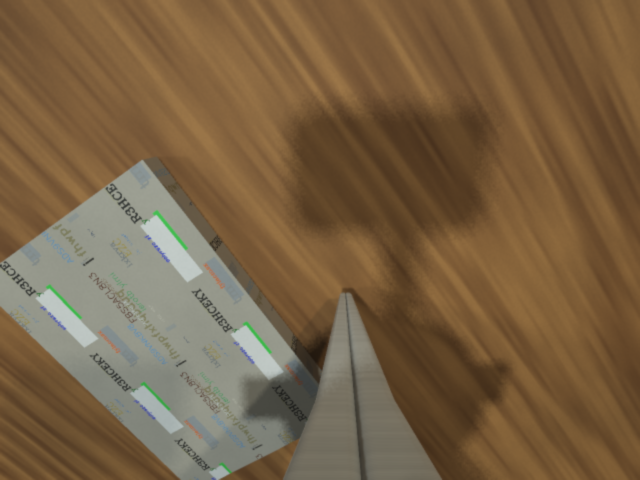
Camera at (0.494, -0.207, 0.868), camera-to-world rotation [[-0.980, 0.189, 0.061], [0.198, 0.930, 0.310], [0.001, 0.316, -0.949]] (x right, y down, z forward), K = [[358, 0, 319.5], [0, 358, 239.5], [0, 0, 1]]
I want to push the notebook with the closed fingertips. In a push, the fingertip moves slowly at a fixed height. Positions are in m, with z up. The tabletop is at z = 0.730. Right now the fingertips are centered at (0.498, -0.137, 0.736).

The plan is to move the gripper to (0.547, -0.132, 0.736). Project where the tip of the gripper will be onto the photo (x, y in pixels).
(231, 330)

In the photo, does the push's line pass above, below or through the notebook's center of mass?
Through it

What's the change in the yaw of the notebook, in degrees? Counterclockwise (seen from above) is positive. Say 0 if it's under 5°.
0

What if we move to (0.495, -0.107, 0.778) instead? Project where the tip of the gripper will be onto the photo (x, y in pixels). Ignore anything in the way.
(376, 439)

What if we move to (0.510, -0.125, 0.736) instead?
(320, 328)

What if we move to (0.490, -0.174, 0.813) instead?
(383, 312)
